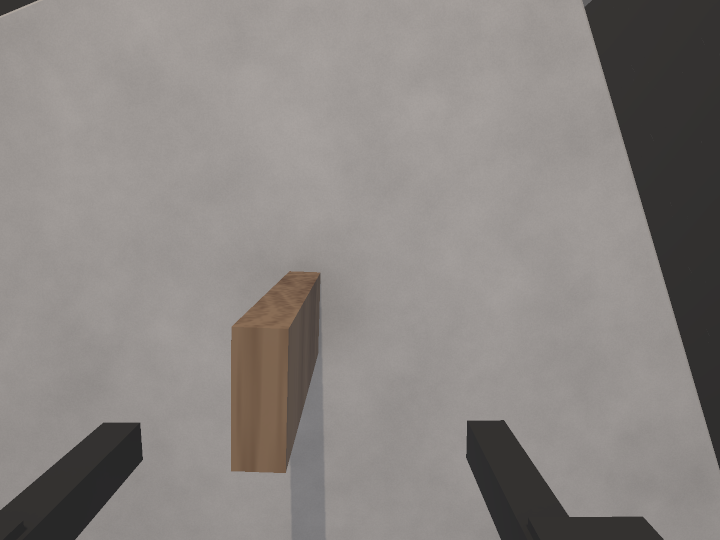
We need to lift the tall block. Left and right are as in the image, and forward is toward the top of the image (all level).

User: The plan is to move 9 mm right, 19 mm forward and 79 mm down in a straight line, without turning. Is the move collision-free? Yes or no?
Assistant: Yes
